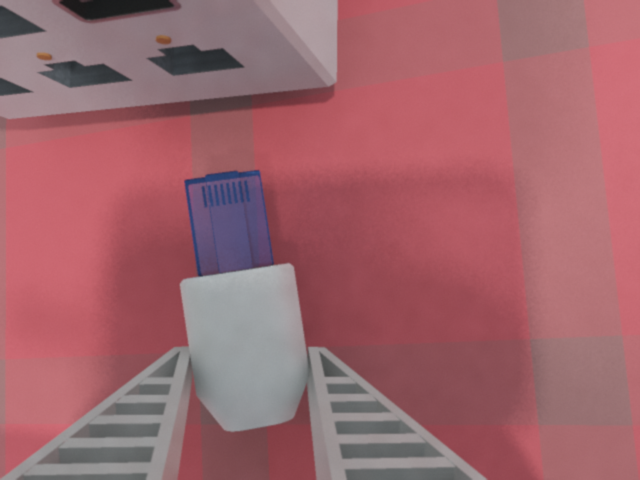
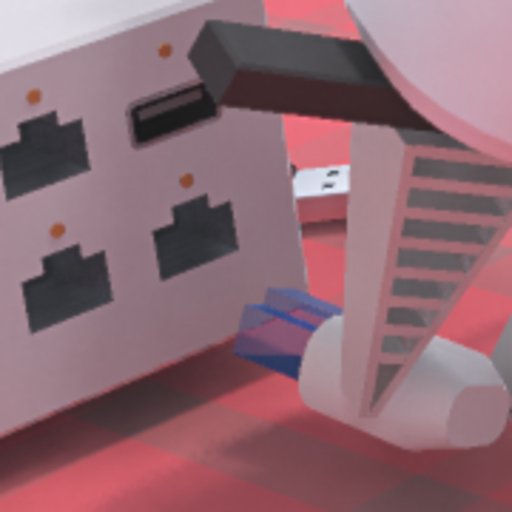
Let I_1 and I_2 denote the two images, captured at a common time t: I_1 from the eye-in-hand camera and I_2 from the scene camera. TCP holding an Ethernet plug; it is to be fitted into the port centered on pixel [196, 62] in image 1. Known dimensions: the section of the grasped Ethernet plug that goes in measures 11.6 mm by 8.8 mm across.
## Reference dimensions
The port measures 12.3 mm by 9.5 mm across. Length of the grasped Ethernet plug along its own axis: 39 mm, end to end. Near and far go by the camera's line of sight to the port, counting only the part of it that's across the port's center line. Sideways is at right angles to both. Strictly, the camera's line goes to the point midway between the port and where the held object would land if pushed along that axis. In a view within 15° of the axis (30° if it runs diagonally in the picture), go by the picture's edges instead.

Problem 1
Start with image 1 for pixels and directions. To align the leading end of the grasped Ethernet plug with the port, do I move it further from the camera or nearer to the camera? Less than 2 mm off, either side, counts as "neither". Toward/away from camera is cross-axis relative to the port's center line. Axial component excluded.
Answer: Nearer
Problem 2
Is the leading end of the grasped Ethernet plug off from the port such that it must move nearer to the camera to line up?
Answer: Yes
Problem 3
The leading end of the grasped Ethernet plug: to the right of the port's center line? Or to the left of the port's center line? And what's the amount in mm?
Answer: Right, 4 mm
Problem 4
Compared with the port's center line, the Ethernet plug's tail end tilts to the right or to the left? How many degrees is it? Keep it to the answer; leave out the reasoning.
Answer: Right, 10 degrees
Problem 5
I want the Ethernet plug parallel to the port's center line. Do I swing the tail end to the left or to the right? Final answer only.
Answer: Left
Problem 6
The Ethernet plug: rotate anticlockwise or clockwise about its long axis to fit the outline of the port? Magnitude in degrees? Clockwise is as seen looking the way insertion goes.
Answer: Anticlockwise, 24 degrees
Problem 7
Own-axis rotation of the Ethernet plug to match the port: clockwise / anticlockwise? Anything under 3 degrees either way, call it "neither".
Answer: Anticlockwise
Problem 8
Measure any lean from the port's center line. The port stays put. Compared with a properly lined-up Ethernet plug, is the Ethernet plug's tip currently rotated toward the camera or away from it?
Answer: The tip is rotated 2° toward the camera.
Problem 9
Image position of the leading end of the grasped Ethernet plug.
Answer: (223, 177)
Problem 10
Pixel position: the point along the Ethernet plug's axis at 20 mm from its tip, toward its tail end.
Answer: (241, 302)
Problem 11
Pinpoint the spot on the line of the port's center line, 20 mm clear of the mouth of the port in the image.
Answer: (192, 198)
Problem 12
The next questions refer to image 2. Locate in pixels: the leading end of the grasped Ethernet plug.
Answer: (269, 328)
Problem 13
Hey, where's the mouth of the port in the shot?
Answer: (196, 240)
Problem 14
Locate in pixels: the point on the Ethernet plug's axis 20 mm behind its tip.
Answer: (374, 372)
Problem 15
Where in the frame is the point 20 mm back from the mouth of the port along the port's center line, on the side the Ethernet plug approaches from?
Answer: (279, 272)
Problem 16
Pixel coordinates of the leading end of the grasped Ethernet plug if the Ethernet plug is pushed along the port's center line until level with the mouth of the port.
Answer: (207, 303)
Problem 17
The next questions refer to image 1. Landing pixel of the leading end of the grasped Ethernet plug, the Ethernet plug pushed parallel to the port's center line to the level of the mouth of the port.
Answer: (225, 84)
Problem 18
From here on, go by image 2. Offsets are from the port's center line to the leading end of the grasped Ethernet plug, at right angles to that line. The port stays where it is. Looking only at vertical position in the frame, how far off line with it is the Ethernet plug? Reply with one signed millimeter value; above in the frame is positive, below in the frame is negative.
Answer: -7 mm
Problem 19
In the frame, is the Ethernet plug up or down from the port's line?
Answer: It's down from the line in the frame.
